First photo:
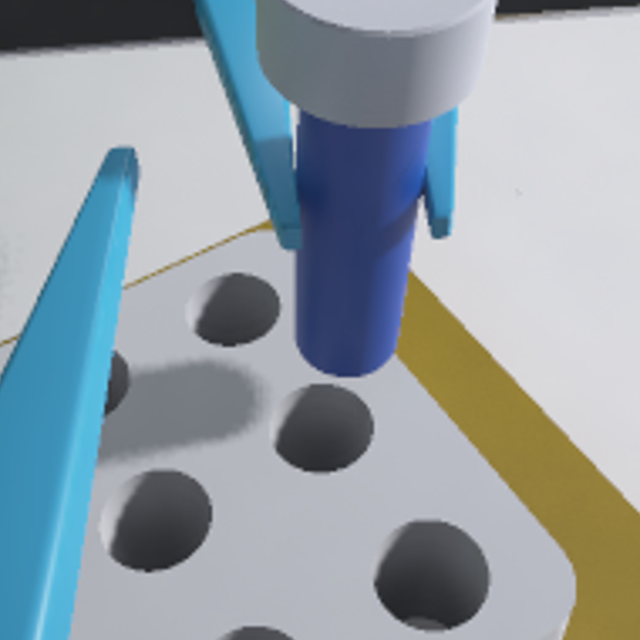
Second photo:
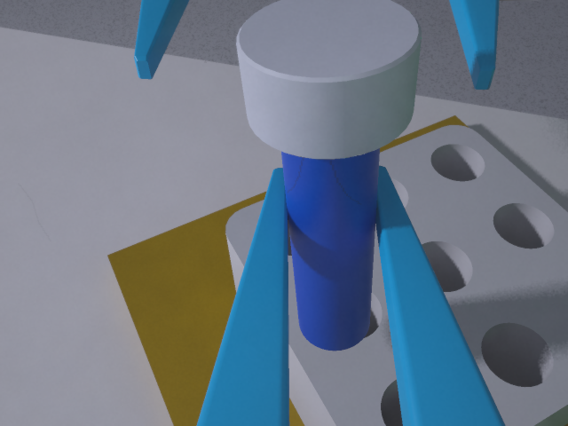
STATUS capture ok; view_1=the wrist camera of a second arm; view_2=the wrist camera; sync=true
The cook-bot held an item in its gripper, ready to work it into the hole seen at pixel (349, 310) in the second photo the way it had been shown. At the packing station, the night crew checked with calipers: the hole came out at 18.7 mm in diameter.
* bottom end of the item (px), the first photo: [346, 333]
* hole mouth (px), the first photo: [321, 426]
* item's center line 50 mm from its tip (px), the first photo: [363, 133]
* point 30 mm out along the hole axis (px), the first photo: [316, 321]
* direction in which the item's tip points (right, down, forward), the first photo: [-0.03, 0.63, 0.77]
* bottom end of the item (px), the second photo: [334, 319]
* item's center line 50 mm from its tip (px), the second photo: [330, 173]
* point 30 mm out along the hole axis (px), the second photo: [357, 249]
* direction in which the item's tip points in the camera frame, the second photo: [0.08, 0.70, 0.71]
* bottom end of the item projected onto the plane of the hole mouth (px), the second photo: [332, 343]
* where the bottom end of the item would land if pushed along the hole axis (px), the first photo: [347, 377]
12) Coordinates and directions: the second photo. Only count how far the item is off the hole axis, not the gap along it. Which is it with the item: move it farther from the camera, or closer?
Move it farther from the camera, 10.9 mm.
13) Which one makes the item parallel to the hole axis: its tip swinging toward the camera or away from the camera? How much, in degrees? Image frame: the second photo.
away, 5°
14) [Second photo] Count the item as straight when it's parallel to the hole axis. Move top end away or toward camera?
toward
